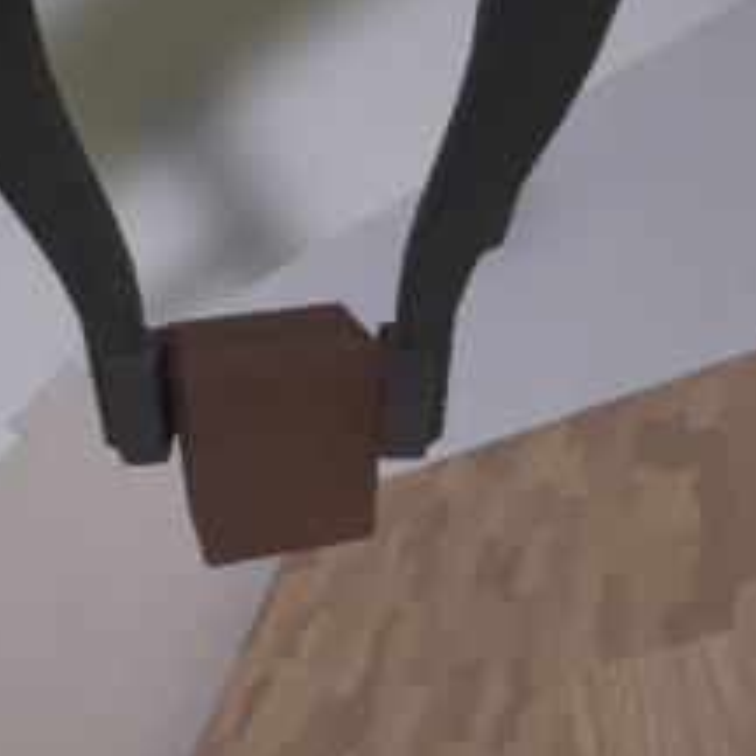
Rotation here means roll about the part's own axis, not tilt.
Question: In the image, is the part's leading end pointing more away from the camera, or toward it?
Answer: Away
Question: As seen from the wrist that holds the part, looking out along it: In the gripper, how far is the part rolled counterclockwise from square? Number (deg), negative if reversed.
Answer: 16.1
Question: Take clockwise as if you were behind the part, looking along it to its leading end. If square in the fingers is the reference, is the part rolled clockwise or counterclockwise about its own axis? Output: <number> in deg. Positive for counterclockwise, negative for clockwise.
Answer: 16.1
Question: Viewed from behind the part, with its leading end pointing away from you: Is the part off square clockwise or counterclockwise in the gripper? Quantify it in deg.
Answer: Counterclockwise, 16.1°
